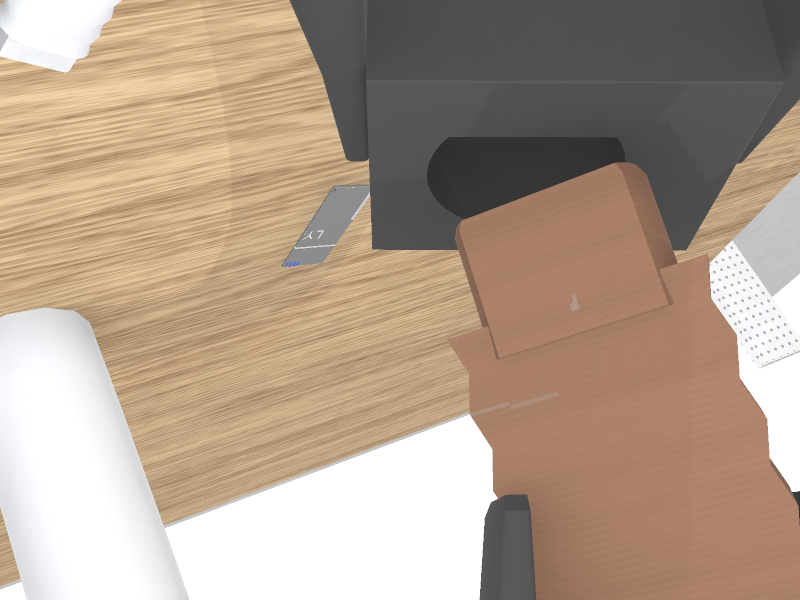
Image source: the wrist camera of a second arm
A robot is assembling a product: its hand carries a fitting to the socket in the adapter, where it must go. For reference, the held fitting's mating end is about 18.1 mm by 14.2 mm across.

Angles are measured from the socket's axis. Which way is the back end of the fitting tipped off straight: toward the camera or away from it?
The back end is tipped away from the camera.
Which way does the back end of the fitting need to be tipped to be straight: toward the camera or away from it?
The back end needs to be tipped toward the camera.
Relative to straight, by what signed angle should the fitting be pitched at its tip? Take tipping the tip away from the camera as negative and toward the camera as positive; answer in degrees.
-22°
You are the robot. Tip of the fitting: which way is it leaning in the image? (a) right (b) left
b
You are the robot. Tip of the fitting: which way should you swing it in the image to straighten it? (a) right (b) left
a
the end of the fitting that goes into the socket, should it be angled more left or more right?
right
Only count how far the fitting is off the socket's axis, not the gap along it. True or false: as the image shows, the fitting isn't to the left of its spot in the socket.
True
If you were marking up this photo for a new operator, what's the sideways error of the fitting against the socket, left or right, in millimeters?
Right, 1.7 mm
